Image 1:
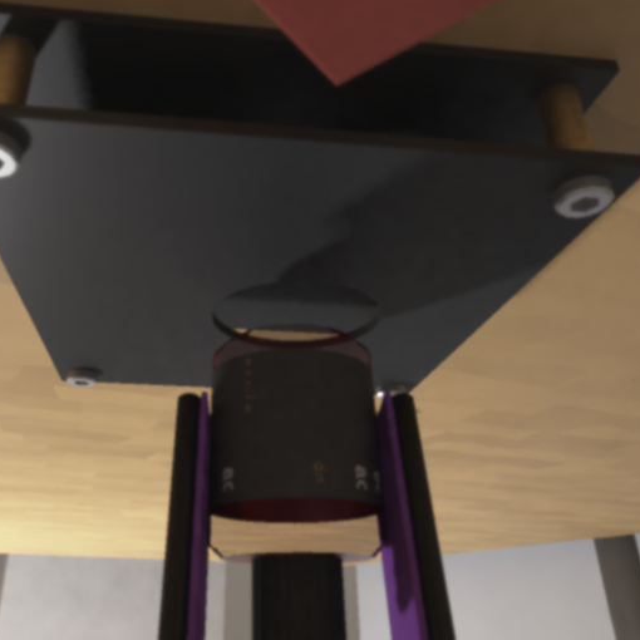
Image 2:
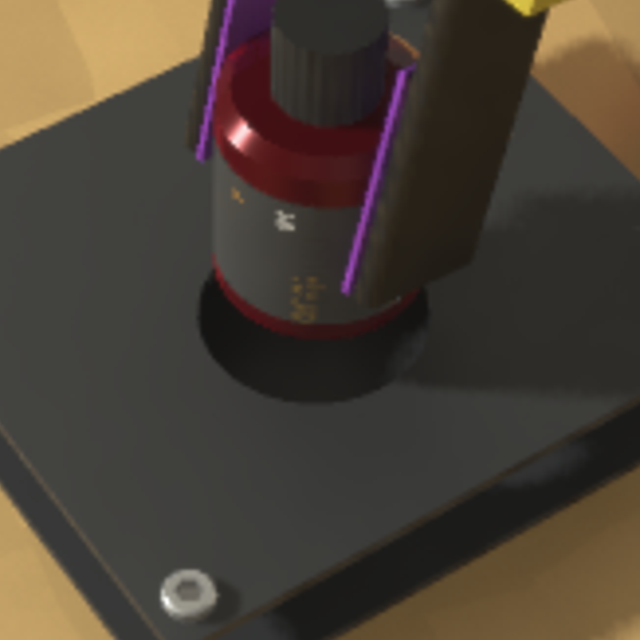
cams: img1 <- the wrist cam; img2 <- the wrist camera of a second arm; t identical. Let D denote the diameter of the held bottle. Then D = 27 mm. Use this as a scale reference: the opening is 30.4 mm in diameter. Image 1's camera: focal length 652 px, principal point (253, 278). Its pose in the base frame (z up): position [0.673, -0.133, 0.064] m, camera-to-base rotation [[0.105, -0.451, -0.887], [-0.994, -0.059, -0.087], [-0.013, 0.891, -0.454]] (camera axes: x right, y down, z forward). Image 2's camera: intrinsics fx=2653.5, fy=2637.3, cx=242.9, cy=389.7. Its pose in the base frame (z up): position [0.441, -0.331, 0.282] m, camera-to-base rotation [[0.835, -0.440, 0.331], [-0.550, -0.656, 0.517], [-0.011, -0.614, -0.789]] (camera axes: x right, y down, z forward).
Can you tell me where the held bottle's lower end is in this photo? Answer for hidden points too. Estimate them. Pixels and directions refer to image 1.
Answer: (290, 350)

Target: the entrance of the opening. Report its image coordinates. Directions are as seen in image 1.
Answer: (295, 318)

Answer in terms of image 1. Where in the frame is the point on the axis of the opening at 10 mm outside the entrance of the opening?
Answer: (296, 371)

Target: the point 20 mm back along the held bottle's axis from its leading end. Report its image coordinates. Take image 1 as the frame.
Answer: (294, 468)

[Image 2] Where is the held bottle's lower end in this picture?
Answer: (319, 267)

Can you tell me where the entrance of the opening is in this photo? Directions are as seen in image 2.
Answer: (314, 312)

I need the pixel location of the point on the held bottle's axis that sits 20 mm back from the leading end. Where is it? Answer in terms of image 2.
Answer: (324, 162)

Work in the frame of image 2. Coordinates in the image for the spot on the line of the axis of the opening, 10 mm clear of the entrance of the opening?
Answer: (315, 261)

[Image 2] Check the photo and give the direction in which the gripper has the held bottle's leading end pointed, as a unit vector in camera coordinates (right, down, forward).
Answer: [-0.01, 0.61, 0.79]

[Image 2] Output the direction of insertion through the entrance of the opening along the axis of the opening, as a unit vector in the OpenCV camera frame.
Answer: [0.01, 0.61, 0.79]

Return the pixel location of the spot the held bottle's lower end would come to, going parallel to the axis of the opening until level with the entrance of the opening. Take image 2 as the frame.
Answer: (318, 300)

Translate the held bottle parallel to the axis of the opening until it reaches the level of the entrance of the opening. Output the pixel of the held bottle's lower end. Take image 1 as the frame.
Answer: (290, 315)

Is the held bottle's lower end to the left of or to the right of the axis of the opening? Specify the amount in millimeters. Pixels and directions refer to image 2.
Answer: 0.6 mm right

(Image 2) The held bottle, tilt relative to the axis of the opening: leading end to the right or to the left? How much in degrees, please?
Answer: 1° left

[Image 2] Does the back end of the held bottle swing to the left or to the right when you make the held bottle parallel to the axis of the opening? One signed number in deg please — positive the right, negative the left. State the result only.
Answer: -1

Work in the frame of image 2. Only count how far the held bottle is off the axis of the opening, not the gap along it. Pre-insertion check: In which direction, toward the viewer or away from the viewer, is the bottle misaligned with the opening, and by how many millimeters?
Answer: Away from the viewer, 1.9 mm

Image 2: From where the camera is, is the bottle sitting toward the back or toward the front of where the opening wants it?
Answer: back
